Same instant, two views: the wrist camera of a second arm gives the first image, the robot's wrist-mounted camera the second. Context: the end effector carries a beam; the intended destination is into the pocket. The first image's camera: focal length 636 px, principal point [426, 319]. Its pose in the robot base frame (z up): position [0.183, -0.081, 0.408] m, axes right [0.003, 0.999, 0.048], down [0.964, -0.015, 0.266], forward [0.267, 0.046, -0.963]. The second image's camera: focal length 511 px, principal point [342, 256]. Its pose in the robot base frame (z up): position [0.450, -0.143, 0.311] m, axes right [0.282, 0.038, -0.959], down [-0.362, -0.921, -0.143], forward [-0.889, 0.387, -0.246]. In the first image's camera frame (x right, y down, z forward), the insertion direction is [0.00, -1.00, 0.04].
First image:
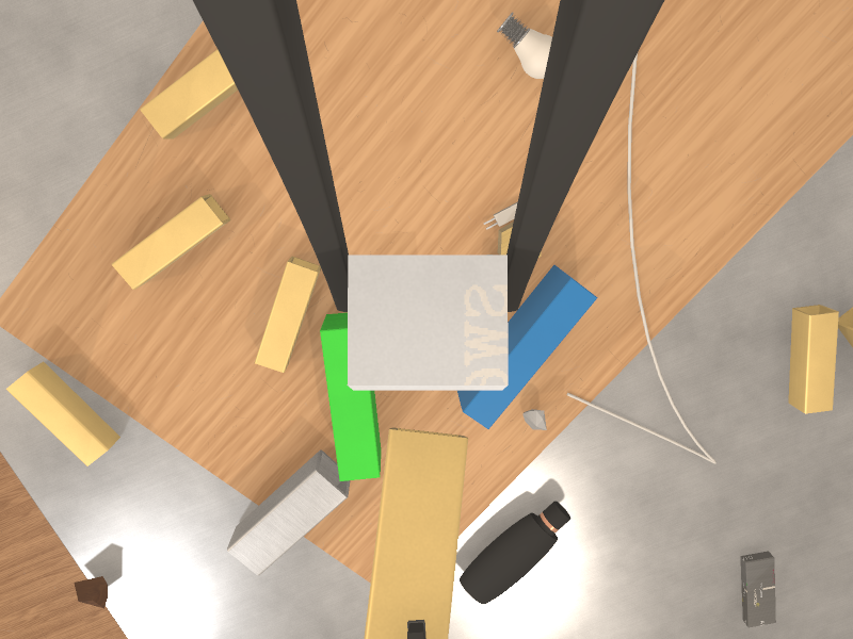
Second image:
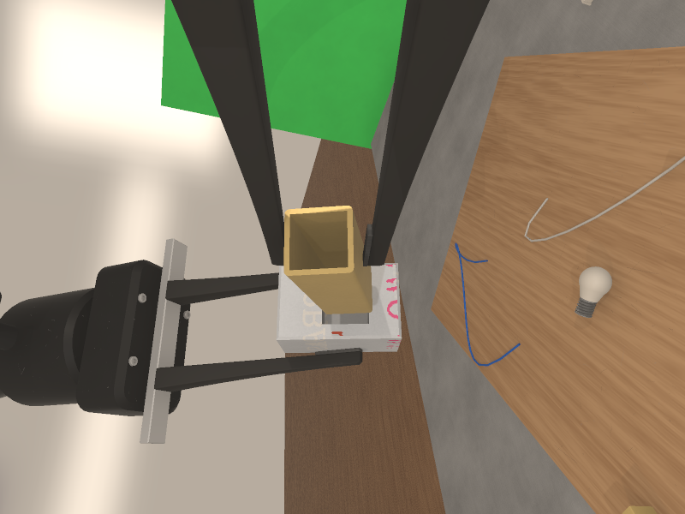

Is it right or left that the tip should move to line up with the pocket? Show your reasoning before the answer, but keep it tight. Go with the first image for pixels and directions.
Tip at [428, 432], pocket at [424, 383]
Gap along the axis ≈ 13.1 mm
Pushed straight in, it lands at [428, 382]
Its miss has a component of 3.8 px right
Scale that way ≈ 3.8 px/mm
Offset = 3.8 / 3.8 = 1.0 mm
Answer: Left
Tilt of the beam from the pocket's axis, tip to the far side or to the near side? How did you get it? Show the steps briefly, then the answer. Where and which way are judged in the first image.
Tip at [428, 432]
30 mm back along its center line: [415, 550]
If it were straight, that would be at [428, 547]
The difference has a component of 3.8 px to the near side
At about 1.22 px/mm, that's 3.8 / 1.22 = 3.1 mm
Its tail end leans asin(3.1 / 30) = 6° that way, so its tip points to the far side
Answer: Far side
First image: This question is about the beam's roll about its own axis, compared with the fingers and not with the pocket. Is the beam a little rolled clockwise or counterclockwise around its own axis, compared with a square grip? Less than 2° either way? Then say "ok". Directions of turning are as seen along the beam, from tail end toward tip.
ok
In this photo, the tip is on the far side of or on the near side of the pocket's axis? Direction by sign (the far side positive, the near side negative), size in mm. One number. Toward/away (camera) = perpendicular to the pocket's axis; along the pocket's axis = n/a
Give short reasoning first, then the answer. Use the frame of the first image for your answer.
The first image: tip at [428, 432], pocket at [424, 383]
The second image: tip at [347, 289], pocket at [345, 301]
Let g be the gap along the axis, d the offset away from the first image's camera, and s the offset to the right in the first image
s ≈ 1.0 mm
In the first image it looks 13.0 mm out along the axis: 1.0 g - 0.06 d = 13.0
In the second image it looks 1.5 mm across the axis (right is positive): 1.0 d + 0.07 s = 1.5
Solving: g = 13.1 mm, d = 1.4 mm
Answer: 1.4
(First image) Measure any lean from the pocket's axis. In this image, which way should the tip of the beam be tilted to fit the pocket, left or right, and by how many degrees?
Left, 6 degrees
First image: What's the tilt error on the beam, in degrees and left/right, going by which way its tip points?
6° right
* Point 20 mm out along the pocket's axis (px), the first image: [424, 459]
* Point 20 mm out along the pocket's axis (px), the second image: [343, 286]
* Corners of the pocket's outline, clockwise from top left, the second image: [322, 279], [367, 278], [369, 323], [321, 324]
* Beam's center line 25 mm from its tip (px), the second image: [339, 276]
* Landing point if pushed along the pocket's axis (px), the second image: [348, 299]
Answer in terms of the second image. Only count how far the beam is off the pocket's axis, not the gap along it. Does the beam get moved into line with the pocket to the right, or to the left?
left
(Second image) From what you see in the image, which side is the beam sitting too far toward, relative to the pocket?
The right
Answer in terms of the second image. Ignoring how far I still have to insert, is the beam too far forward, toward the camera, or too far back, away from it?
It's too far back.
